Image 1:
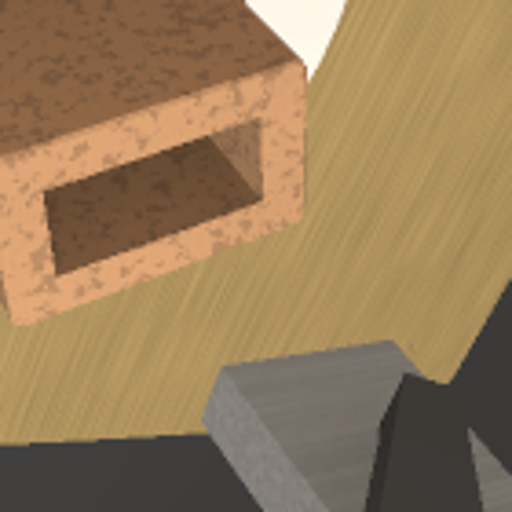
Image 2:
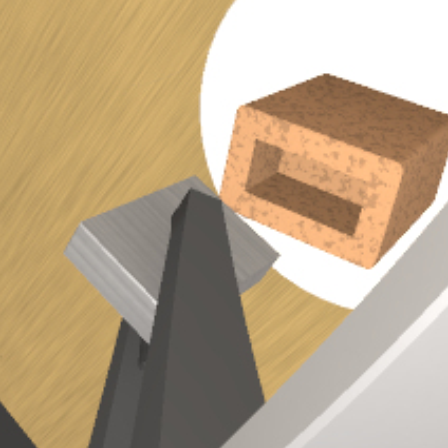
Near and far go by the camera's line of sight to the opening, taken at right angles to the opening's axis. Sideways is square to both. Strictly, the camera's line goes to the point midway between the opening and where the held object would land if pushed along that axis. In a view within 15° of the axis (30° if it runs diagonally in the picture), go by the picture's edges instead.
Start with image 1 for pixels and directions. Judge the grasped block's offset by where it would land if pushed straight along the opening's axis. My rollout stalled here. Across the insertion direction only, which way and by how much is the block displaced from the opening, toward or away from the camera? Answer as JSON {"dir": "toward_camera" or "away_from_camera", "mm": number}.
{"dir": "away_from_camera", "mm": 1.2}

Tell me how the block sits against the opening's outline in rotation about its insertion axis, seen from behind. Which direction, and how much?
Clockwise, 21 degrees

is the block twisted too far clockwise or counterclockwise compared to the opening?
clockwise

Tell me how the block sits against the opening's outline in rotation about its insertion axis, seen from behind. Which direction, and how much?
Clockwise, 21 degrees
